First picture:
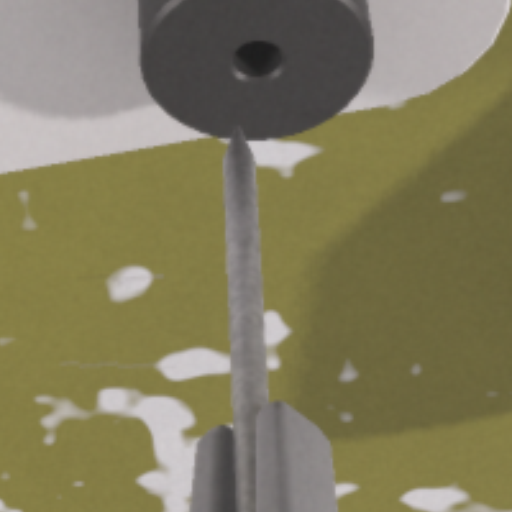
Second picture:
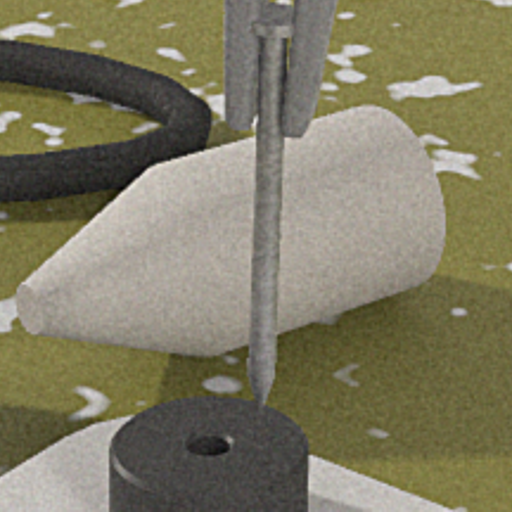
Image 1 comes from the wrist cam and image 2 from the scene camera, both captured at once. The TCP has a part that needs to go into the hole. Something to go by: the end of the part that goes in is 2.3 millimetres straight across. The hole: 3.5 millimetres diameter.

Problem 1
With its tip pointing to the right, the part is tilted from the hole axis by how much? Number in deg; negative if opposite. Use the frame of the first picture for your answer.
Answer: 1
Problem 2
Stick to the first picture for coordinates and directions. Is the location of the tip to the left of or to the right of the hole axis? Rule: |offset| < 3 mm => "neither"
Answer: neither
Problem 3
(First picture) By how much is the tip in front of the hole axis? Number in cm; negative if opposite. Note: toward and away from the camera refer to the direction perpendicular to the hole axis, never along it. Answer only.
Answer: -0.42
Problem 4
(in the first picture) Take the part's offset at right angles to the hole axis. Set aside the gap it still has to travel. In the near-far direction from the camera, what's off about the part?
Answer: It's too far from the camera.
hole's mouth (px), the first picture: [257, 61]
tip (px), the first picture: [237, 126]
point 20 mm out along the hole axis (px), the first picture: [276, 273]
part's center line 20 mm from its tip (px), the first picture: [247, 345]
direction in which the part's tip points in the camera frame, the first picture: [-0.04, -0.69, 0.73]
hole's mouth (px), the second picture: [209, 443]
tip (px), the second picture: [260, 410]
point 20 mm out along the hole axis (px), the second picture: [210, 230]
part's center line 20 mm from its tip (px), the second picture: [267, 198]
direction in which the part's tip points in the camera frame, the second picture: [-0.06, 0.94, 0.34]
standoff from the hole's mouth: 0.22 cm
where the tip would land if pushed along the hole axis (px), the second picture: [259, 433]
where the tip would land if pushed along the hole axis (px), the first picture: [235, 105]
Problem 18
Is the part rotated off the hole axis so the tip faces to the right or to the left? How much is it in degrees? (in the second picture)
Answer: 1 degree left
